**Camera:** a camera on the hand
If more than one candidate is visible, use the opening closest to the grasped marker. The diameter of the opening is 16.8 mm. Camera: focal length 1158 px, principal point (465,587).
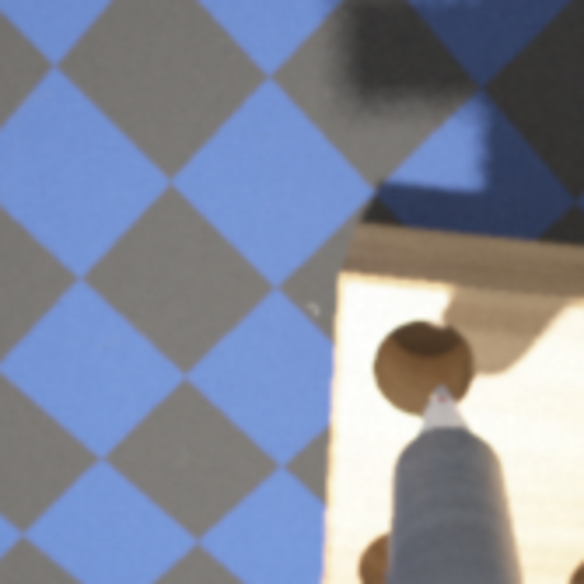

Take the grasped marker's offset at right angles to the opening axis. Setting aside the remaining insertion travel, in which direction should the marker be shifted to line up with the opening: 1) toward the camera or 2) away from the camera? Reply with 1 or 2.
1
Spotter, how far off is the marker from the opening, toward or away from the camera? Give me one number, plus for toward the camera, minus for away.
-2 mm
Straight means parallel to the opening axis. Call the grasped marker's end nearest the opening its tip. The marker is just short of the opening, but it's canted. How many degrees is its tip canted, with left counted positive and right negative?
+2.2°
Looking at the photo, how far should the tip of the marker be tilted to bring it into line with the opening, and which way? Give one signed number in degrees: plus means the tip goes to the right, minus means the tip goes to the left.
2.2°
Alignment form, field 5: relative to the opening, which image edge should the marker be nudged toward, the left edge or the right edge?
Left edge
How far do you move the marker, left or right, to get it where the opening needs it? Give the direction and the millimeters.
3 mm left
